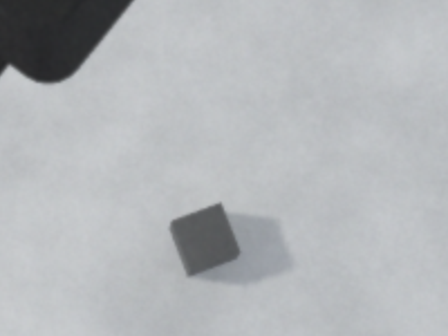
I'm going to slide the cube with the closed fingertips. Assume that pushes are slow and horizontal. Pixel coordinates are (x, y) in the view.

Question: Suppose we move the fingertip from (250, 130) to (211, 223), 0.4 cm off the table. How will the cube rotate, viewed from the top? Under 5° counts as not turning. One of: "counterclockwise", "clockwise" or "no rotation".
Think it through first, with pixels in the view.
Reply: In the view, it goes mostly down.
The center of mass is at (204, 240).
The push's line passes through the center of mass.
Pushing down, through the center of mass, slides it with almost no turn.
Answer: no rotation
